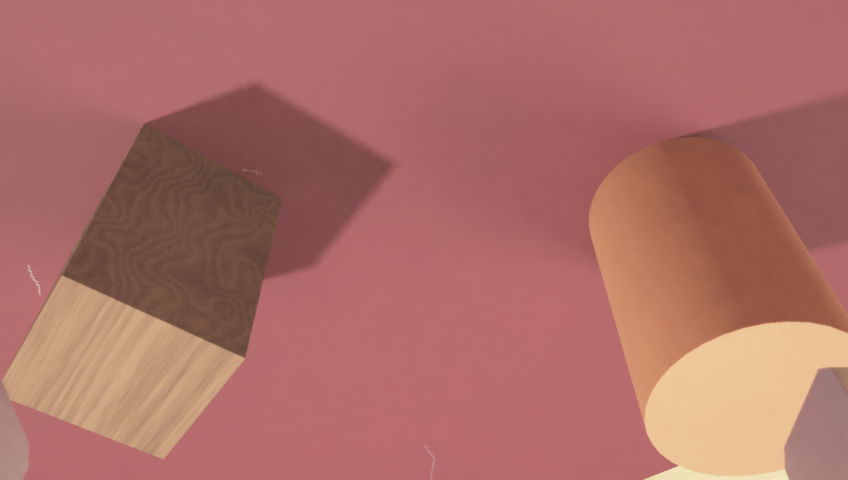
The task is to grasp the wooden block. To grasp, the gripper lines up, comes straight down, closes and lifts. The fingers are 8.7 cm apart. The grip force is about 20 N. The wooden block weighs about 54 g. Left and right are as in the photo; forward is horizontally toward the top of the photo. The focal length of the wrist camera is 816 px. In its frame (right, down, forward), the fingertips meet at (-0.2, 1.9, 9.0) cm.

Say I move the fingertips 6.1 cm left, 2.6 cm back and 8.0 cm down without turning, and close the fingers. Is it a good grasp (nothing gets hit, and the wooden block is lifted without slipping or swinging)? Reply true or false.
false
